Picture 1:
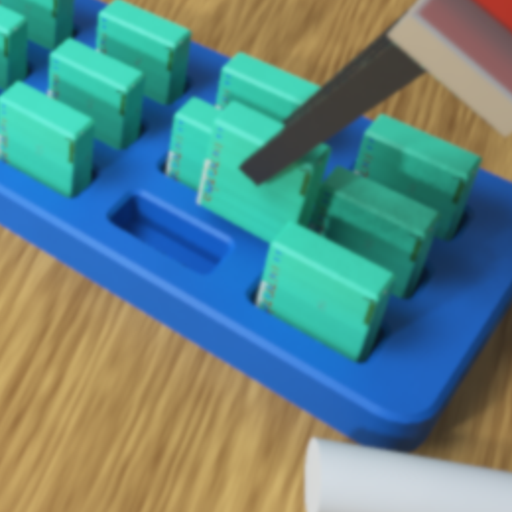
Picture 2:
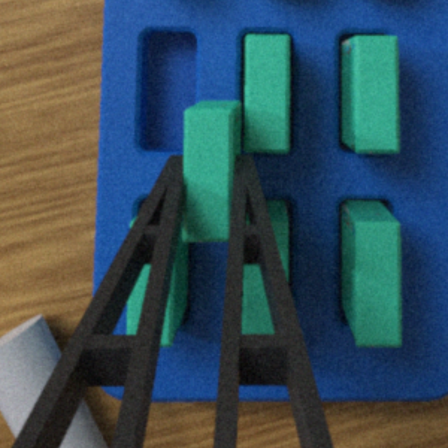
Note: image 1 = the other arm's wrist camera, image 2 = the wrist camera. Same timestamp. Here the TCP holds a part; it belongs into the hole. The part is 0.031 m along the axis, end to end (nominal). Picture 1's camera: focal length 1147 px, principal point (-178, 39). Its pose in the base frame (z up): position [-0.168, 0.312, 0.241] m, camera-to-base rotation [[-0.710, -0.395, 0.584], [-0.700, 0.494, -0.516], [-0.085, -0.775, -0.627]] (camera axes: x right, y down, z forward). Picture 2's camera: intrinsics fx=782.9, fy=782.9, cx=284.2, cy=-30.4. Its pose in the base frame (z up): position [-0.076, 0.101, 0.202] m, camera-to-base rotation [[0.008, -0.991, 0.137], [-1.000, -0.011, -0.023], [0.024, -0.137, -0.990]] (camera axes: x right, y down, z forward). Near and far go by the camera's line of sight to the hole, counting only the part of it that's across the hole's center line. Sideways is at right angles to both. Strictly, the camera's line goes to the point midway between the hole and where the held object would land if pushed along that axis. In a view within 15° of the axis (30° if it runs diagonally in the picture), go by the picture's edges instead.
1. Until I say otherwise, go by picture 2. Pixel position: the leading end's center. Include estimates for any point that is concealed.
(220, 155)
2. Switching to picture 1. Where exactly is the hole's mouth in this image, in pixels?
(169, 230)
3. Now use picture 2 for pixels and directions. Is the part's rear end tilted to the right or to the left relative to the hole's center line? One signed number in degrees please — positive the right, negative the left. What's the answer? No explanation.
-1
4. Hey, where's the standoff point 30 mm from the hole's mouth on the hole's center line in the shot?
(149, 93)
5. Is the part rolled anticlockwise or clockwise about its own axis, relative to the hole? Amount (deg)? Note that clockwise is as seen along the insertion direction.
0 degrees
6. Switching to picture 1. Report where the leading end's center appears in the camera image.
(250, 218)
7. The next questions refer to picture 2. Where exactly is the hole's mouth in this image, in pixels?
(167, 90)
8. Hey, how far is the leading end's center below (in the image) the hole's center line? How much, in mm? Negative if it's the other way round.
14.6
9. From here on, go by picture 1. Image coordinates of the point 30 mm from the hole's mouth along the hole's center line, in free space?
(182, 145)
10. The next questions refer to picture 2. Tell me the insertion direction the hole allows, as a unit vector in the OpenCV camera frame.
[-0.02, 0.14, 0.99]
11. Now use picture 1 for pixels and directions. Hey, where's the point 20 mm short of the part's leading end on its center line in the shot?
(264, 163)
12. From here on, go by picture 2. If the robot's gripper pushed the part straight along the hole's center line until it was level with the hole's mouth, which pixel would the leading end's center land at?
(221, 153)
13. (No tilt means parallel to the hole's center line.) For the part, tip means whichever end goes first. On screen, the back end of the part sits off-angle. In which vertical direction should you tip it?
Up
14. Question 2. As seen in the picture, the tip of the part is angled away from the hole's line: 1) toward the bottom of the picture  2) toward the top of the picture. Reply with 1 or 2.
2
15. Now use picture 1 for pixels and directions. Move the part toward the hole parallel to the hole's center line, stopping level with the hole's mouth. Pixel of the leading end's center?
(248, 228)
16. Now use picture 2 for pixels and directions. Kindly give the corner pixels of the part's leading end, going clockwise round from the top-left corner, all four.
(203, 103), (238, 103), (237, 207), (201, 207)
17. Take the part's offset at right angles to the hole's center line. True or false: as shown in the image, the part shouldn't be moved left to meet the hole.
False
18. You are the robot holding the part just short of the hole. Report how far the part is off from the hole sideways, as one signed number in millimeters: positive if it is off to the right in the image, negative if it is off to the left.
+12.8 mm
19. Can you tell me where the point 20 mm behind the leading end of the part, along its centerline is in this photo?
(212, 167)
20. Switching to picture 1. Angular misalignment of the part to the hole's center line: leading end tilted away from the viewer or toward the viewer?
away
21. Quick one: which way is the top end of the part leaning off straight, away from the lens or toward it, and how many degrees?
Toward the lens, 2°
